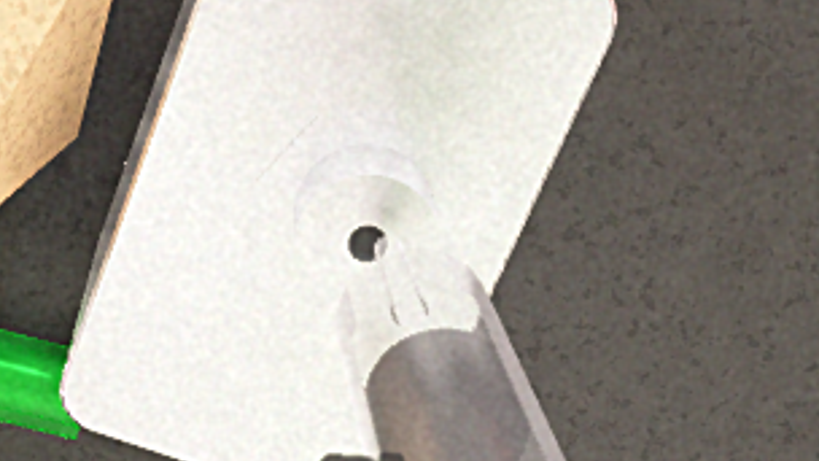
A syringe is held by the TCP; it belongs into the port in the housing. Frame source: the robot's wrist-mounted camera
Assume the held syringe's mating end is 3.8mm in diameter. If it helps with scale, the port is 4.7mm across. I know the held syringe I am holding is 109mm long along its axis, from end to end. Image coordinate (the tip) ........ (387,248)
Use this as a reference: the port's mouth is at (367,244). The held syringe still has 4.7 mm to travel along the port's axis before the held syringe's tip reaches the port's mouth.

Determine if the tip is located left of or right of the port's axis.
right
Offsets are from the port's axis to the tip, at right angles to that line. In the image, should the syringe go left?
Yes
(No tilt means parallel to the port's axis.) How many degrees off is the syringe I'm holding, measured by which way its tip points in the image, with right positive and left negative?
-4°
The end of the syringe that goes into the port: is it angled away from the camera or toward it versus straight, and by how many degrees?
Away from the camera, 2°
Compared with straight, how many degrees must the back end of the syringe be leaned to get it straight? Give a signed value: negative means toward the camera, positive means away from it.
+2°
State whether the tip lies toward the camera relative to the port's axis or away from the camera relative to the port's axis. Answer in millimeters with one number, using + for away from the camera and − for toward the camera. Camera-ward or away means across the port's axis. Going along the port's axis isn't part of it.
-1.1
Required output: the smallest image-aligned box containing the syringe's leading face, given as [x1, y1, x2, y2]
[374, 235, 401, 261]
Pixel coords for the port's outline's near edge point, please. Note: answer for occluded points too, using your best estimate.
(365,225)
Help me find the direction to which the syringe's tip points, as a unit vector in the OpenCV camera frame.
[-0.05, -0.42, 0.91]
